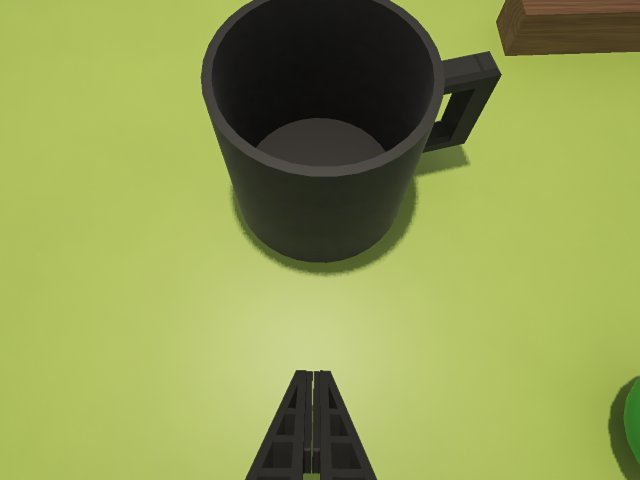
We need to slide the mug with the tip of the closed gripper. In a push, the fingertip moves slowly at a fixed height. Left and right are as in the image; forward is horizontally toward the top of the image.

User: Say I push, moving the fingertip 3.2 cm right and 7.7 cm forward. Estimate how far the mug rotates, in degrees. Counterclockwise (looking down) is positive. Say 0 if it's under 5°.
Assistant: 16
